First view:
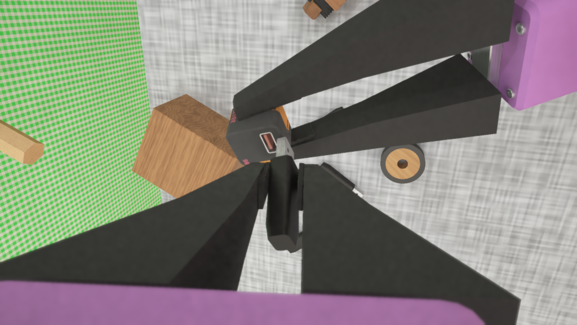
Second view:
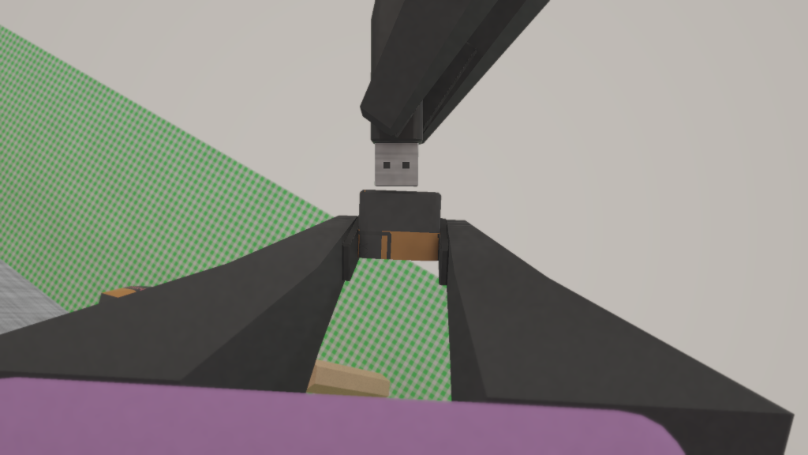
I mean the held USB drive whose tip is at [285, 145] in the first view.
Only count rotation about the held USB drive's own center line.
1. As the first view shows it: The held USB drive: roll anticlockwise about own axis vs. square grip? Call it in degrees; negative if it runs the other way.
18
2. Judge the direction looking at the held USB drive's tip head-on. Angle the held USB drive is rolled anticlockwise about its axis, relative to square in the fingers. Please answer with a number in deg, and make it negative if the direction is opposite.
-18
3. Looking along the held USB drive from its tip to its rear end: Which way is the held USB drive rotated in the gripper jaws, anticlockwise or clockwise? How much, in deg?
clockwise, 18 degrees
